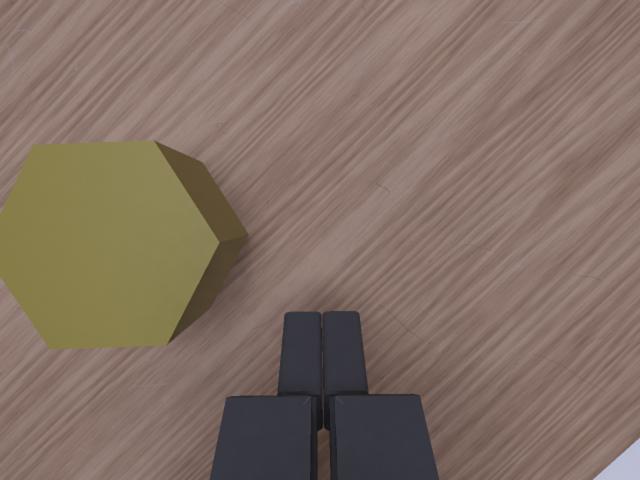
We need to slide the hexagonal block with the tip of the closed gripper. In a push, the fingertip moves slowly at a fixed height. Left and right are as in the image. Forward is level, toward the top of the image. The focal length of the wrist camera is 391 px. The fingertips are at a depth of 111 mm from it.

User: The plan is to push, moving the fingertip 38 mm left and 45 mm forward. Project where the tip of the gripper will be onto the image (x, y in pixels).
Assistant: (185, 172)

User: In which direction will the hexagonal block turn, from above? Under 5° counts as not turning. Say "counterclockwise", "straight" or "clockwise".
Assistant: counterclockwise

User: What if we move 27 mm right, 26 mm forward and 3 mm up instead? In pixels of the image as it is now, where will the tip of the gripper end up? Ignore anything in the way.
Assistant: (423, 241)

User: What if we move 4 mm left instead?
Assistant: (309, 330)

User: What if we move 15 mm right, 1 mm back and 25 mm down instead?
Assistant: (363, 313)

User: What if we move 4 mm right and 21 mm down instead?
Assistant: (332, 312)

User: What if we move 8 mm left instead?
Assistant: (295, 330)

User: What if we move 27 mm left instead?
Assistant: (226, 330)

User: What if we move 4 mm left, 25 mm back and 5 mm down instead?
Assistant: (309, 407)

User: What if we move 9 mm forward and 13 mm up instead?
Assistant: (322, 310)
